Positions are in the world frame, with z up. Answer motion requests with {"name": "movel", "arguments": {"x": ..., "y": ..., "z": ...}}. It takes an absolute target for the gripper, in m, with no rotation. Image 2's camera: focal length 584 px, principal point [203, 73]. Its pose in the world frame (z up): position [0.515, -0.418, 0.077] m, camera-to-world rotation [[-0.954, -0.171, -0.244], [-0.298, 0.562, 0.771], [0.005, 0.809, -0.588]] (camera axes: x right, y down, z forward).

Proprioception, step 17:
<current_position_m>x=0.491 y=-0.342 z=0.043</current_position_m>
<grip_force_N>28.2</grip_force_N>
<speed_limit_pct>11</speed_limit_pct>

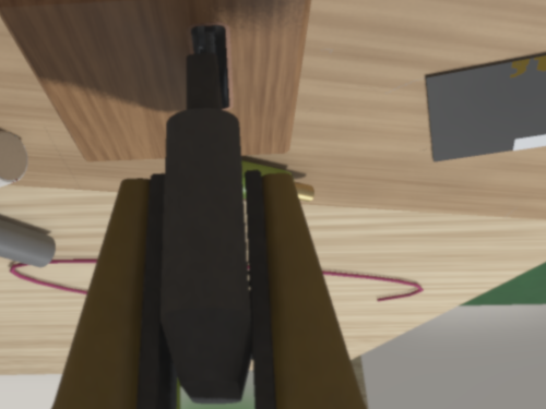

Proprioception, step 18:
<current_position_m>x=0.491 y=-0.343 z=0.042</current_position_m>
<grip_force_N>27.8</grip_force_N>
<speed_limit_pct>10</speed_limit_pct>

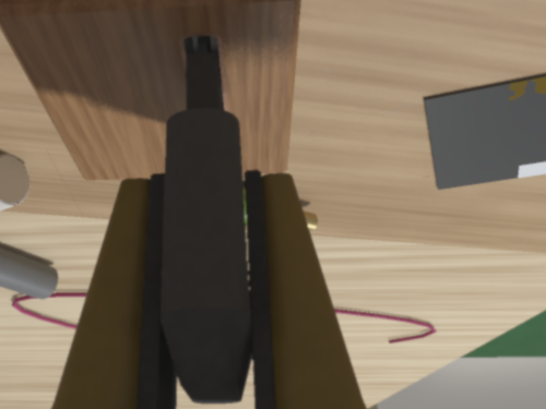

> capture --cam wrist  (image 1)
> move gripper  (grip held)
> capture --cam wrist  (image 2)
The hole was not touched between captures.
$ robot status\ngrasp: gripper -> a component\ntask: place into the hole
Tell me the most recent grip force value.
27.8 N

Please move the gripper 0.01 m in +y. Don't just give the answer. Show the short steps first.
Now at x=0.491 y=-0.343 z=0.042
Move by x=0.000 y=0.010 z=0.000
x: 0.491 + 0.000 = 0.491
y: -0.343 + 0.010 = -0.333
z: 0.042 + 0.000 = 0.042
Answer: {"name": "movel", "arguments": {"x": 0.491, "y": -0.333, "z": 0.042}}
